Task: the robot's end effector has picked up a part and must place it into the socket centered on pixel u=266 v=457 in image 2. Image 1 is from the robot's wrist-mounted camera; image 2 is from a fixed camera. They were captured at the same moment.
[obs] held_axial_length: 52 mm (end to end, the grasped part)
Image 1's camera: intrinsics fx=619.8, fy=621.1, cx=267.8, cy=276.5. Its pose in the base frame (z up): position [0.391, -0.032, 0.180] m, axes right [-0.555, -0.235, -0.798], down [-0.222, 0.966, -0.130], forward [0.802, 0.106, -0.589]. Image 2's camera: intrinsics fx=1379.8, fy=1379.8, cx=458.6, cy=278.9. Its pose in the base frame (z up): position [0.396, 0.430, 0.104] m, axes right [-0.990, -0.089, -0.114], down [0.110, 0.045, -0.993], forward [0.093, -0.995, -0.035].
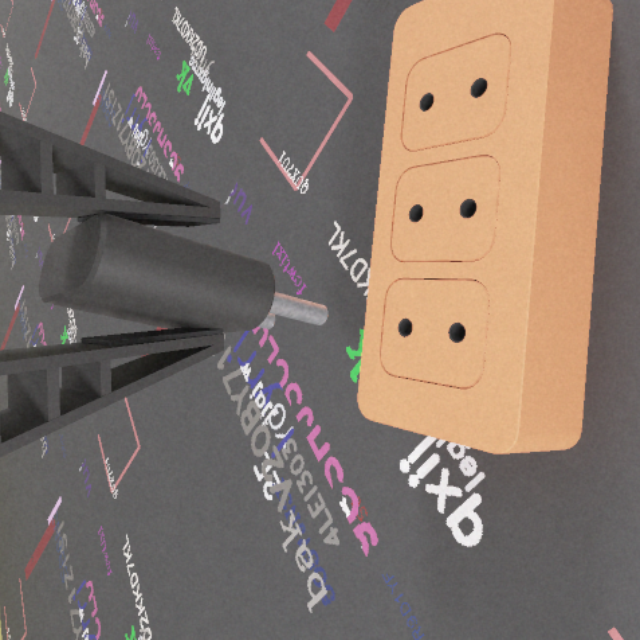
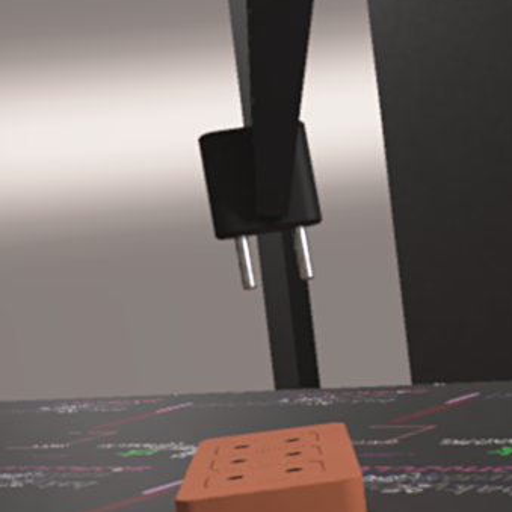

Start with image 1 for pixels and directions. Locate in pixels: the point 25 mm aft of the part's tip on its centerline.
(197, 293)
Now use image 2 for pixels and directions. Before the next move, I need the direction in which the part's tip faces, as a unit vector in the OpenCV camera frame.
[0.19, 0.98, -0.06]
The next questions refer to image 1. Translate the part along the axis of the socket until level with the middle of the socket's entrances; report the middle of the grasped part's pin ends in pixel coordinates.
(463, 338)
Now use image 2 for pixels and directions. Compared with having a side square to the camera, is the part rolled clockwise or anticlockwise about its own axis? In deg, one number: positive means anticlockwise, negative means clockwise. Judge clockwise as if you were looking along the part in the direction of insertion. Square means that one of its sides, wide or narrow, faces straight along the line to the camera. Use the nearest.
6
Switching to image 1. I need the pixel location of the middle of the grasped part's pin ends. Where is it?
(295, 318)
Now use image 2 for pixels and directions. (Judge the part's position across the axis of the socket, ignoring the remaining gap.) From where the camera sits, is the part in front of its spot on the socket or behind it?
in front
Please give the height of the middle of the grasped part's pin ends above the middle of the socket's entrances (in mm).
61 mm
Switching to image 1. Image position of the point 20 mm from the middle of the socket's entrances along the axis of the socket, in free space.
(395, 197)
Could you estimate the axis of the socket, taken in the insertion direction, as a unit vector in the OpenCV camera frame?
[0.80, 0.13, 0.59]
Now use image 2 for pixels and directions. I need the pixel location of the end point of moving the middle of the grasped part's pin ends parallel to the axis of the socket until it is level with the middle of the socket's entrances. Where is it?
(301, 469)
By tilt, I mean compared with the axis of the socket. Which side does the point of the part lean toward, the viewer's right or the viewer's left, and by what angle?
The viewer's right, 3°
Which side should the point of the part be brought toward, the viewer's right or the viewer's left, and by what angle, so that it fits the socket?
The viewer's left, 3°
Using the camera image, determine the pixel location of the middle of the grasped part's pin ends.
(279, 284)
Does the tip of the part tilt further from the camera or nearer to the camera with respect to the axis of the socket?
nearer
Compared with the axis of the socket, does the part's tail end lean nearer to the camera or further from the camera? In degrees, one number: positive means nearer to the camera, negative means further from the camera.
-6
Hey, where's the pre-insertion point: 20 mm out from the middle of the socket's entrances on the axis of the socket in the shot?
(259, 401)
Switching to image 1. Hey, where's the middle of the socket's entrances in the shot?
(441, 211)
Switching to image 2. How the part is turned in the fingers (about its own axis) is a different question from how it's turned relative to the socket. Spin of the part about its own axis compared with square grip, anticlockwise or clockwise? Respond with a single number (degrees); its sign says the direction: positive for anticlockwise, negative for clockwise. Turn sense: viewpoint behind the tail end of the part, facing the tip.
6
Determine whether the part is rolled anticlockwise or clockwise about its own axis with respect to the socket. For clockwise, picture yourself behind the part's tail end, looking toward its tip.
anticlockwise
